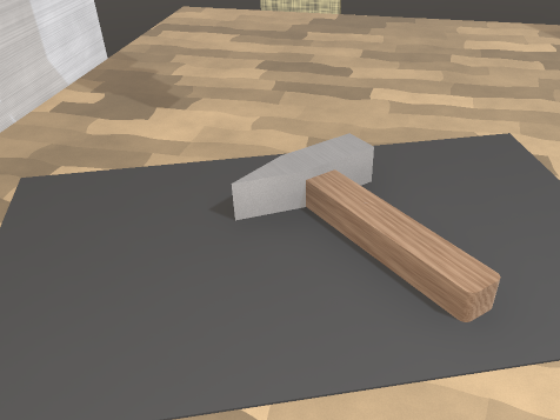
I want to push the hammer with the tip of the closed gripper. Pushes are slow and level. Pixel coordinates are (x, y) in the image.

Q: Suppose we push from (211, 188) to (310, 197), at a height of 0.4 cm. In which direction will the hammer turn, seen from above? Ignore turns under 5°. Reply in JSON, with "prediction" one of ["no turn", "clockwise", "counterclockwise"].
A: {"prediction": "counterclockwise"}
